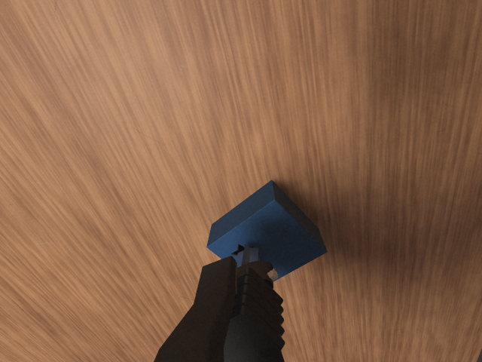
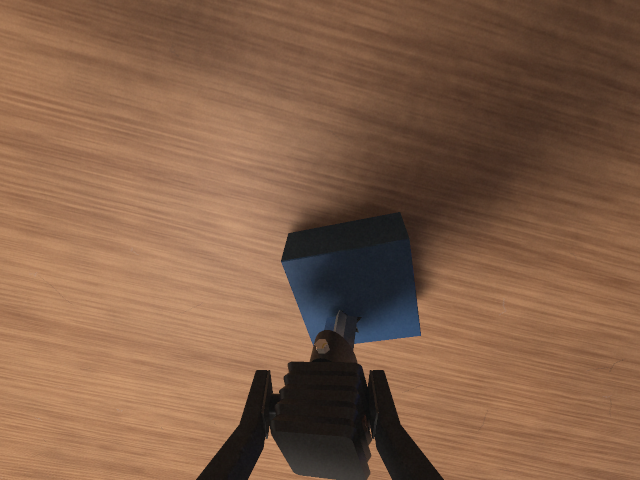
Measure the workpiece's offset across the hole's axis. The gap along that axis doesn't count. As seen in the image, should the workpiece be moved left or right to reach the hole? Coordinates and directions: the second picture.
Right
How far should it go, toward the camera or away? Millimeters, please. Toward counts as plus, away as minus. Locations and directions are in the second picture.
-5.2 mm
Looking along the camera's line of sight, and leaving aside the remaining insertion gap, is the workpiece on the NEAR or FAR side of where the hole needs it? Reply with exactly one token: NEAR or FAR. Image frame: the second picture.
NEAR
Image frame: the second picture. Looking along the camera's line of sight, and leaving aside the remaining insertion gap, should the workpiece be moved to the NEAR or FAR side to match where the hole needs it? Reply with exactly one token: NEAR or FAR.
FAR
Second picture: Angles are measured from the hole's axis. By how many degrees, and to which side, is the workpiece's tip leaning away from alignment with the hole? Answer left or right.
8 degrees, right
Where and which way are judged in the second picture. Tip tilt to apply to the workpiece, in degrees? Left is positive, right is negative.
+8°
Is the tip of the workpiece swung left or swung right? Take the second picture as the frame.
It's swung right.
